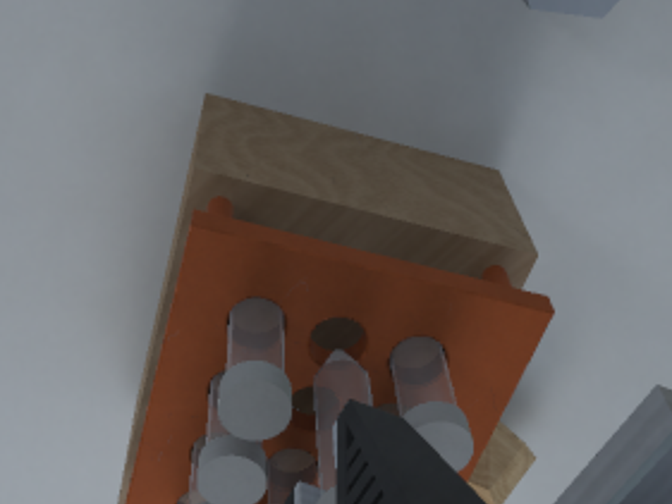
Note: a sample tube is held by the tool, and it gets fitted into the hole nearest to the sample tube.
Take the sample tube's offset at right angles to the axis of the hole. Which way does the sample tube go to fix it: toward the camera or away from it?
Toward the camera, 2.3 mm.

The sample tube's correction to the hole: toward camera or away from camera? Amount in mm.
Toward camera, 2.3 mm.

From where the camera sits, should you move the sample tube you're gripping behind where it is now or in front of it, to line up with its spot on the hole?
In front
